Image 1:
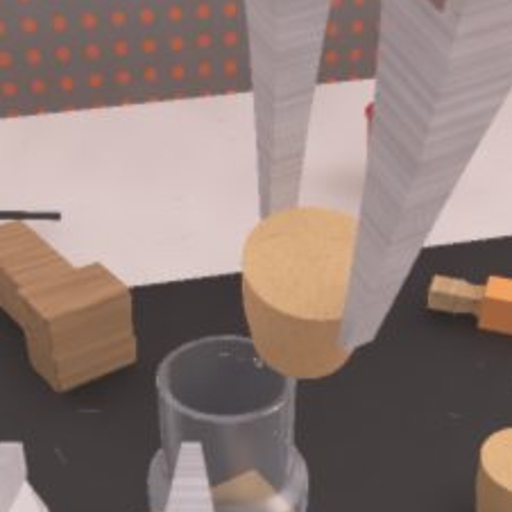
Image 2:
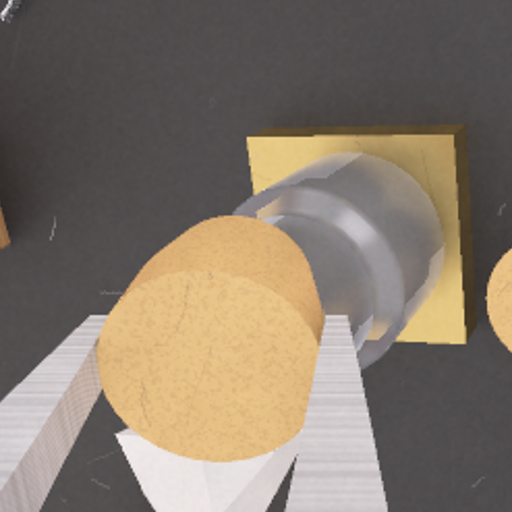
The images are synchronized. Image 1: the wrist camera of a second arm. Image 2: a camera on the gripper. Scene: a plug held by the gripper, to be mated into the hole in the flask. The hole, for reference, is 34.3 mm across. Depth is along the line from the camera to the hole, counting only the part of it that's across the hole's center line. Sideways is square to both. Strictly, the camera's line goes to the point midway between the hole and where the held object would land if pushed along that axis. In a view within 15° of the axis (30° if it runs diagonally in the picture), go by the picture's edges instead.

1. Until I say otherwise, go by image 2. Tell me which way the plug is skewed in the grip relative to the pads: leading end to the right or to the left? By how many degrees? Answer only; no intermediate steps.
1° left
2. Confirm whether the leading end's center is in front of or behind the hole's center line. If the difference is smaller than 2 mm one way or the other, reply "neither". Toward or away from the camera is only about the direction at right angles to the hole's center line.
In front
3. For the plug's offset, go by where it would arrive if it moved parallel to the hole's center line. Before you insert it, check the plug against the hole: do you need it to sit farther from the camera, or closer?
Farther
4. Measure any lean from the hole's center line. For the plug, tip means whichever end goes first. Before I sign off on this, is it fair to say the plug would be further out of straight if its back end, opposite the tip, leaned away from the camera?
No
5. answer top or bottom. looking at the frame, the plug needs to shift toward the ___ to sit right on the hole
bottom
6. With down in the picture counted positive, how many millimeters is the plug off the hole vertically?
-9.2 mm
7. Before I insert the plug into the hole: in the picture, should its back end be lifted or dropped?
Lifted
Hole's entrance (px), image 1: [226, 375]
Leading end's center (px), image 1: [302, 337]
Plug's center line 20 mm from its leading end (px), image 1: [310, 290]
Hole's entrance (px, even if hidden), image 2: [234, 349]
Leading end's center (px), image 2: [239, 283]
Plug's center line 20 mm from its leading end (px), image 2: [222, 336]
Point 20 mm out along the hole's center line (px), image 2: [187, 390]
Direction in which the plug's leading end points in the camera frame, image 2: [-0.02, -0.48, 0.88]
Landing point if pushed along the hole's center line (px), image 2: [265, 263]
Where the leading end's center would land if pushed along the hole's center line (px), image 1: [301, 371]
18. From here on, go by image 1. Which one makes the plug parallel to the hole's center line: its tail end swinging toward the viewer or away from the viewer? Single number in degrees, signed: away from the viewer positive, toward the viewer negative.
18
